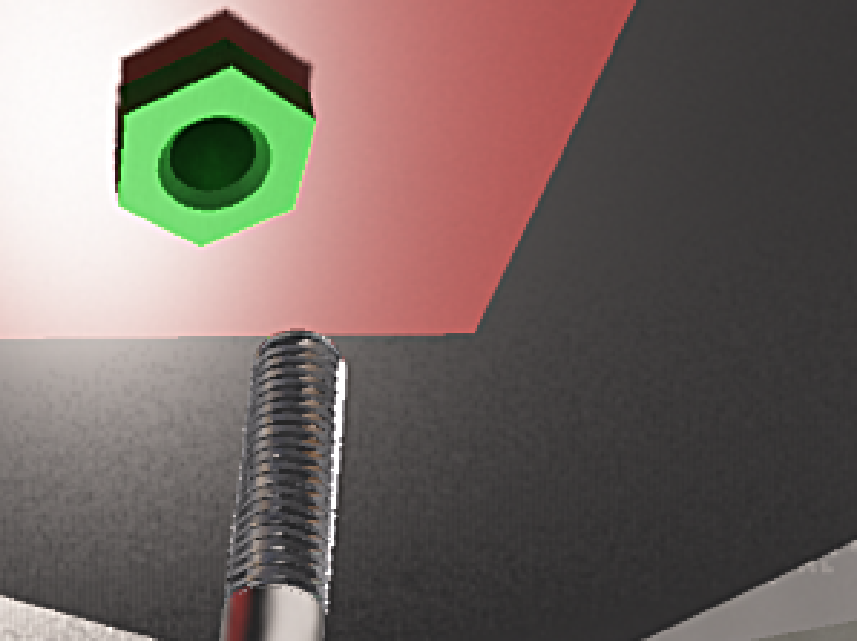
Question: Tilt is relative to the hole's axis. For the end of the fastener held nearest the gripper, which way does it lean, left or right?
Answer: left

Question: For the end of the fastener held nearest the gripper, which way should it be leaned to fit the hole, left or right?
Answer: right

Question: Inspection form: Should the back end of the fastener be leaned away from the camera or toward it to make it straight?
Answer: The back end should be leaned 10° away from the camera.

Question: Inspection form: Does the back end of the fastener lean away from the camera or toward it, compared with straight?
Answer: The back end leans 10° toward the camera.

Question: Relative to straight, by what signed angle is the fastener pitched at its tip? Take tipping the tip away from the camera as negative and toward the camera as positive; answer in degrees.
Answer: -10°

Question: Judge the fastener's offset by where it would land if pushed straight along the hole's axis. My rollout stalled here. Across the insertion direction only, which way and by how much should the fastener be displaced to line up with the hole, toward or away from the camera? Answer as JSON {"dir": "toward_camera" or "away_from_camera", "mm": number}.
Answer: {"dir": "away_from_camera", "mm": 3.1}

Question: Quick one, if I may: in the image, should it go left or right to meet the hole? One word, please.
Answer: left
